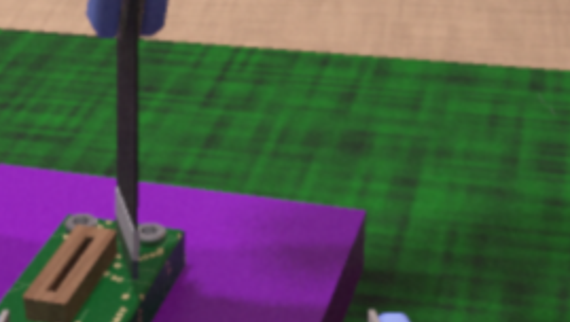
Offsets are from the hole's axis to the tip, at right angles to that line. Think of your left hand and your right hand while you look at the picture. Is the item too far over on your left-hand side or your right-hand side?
It's too far over on the right-hand side.
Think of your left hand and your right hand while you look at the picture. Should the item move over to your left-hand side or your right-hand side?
It should move over to the left-hand side.
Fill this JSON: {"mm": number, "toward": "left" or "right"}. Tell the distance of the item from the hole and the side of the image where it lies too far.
{"mm": 10.5, "toward": "right"}
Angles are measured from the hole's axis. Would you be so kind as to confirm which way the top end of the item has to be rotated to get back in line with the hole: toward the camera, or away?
Toward
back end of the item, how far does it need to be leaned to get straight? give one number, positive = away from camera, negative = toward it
-4°
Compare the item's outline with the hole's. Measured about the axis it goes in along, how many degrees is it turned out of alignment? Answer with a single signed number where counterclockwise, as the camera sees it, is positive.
+30 degrees
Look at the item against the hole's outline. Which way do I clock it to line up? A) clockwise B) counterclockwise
A
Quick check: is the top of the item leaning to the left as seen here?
No.
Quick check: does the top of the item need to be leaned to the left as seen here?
Yes.
